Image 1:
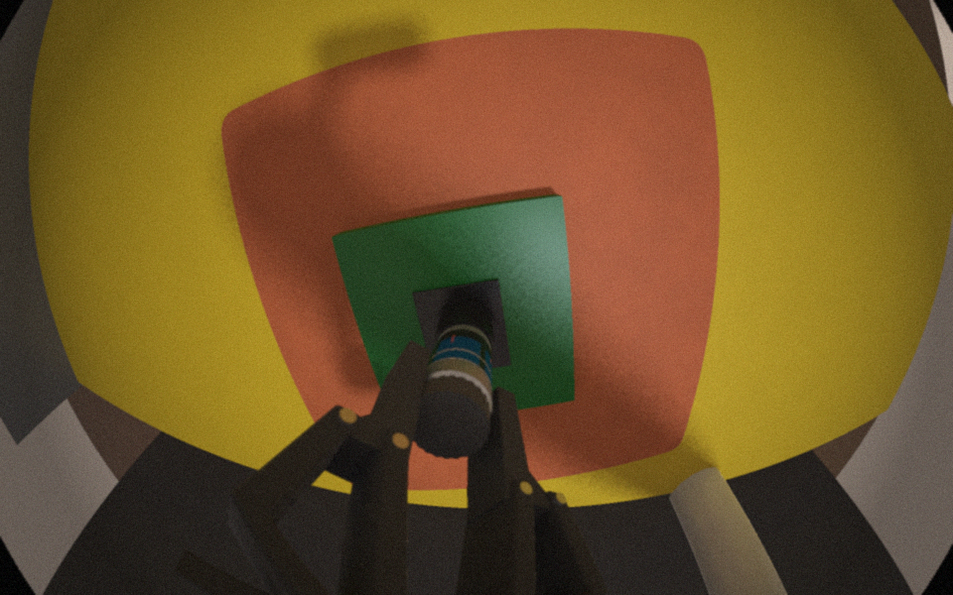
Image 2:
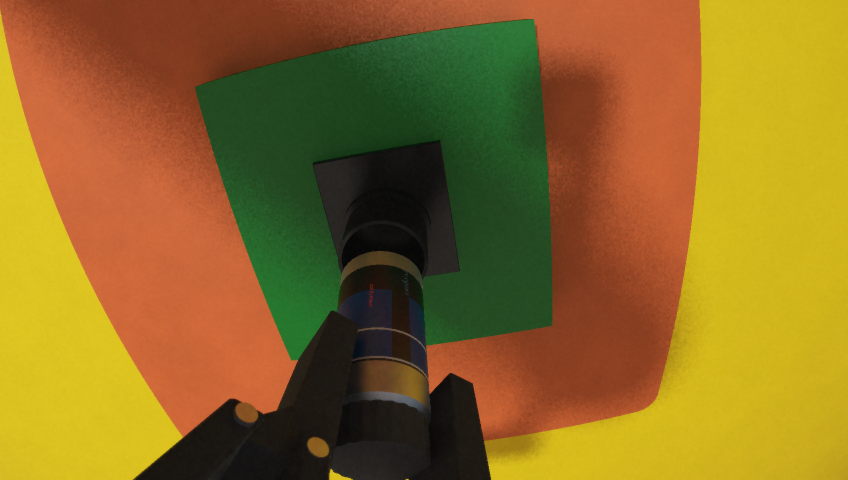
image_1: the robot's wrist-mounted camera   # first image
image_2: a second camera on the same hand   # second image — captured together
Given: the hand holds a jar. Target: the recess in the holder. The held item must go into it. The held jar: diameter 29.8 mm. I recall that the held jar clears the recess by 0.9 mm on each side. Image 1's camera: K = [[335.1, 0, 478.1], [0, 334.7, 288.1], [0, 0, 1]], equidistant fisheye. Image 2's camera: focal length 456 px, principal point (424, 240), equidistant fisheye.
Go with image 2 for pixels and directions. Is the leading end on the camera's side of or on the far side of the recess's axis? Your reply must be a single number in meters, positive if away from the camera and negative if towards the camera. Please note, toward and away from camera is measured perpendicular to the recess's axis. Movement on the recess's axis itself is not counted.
0.0034

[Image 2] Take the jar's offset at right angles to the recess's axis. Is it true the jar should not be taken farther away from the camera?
Yes

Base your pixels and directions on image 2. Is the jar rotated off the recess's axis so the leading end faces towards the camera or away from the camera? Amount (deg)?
towards, 10 deg

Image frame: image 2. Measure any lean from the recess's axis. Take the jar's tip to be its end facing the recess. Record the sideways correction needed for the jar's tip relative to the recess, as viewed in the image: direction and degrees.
Right, 3°

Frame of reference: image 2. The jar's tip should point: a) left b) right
b

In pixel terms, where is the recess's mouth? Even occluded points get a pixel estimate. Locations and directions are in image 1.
(463, 349)

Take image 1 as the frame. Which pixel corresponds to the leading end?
(463, 350)

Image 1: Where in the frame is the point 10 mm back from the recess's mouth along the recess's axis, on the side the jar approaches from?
(462, 358)

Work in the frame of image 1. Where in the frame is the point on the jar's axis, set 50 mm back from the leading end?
(454, 395)

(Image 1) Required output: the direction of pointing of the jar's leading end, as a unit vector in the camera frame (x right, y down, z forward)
[0.03, -0.18, 0.98]

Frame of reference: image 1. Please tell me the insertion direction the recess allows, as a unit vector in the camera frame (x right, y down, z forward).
[0.00, -0.35, 0.94]

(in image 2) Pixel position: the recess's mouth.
(382, 261)

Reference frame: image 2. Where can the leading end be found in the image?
(381, 278)

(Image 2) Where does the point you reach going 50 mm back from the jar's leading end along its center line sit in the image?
(378, 393)

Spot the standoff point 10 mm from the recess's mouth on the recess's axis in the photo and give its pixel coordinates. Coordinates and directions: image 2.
(381, 275)

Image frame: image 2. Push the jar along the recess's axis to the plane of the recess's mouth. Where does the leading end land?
(382, 269)

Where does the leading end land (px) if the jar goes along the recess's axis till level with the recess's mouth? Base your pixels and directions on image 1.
(464, 344)

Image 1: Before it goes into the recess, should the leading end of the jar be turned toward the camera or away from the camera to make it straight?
toward

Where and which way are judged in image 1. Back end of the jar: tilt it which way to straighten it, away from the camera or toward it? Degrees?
Away from the camera, 10°
